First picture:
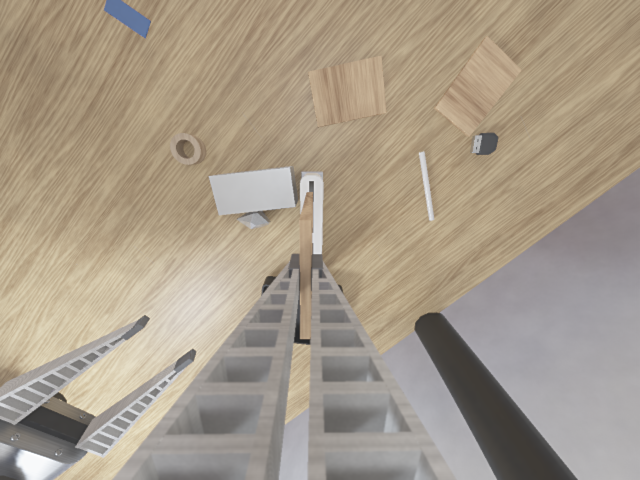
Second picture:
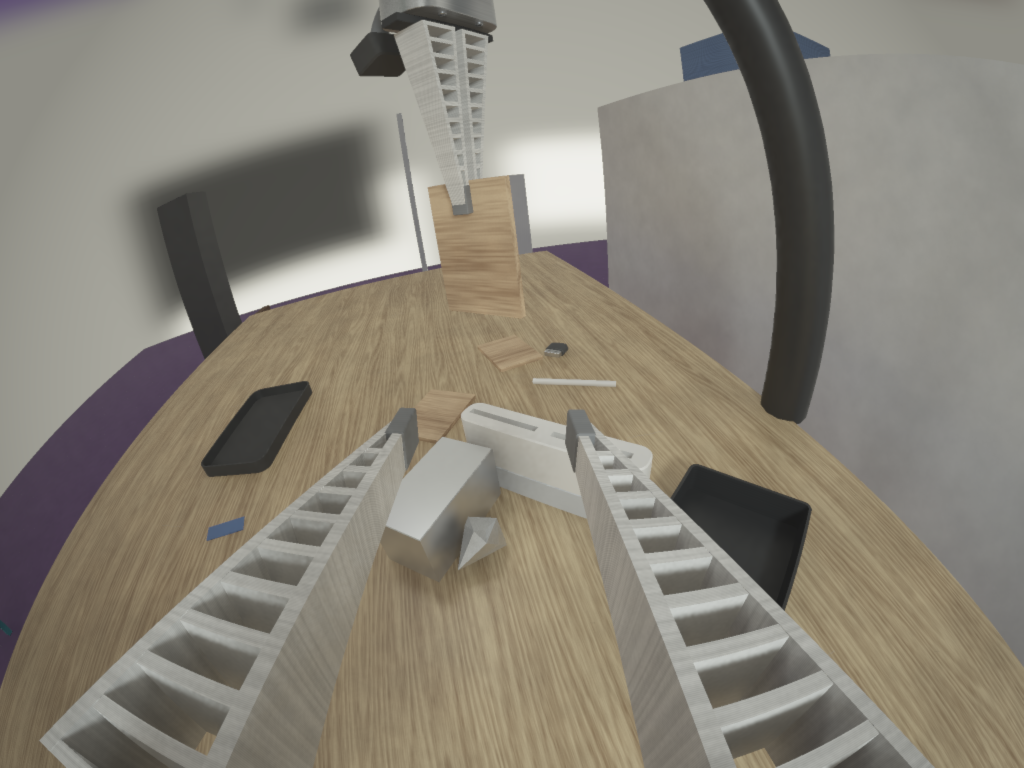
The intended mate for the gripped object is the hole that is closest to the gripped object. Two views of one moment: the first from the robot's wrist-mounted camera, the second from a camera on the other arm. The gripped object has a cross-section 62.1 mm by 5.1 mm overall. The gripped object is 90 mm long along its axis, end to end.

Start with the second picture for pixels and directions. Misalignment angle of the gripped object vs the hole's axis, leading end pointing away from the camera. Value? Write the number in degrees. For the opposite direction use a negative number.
0
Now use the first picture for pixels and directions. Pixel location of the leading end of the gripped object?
(309, 229)
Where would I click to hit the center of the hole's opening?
(311, 207)
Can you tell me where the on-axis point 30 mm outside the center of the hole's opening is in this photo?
(310, 213)
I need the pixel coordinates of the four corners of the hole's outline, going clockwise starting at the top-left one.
(308, 180), (313, 181), (313, 232), (308, 232)
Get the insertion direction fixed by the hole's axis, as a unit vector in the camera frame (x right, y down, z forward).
[-0.02, -0.33, 0.94]
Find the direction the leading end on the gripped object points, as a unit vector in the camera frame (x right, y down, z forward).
[-0.02, -0.33, 0.94]
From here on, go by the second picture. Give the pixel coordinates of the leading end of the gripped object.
(485, 312)
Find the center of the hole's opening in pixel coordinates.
(502, 419)
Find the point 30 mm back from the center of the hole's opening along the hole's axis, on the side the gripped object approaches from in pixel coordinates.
(497, 387)
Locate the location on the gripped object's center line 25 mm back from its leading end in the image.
(479, 278)
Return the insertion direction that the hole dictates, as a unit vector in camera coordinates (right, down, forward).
[0.11, 0.86, 0.50]
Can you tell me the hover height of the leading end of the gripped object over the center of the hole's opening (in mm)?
89.4
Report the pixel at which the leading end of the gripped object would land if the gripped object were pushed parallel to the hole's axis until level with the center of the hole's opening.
(501, 419)
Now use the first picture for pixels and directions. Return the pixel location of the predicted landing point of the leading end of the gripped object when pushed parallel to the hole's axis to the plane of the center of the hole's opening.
(311, 207)
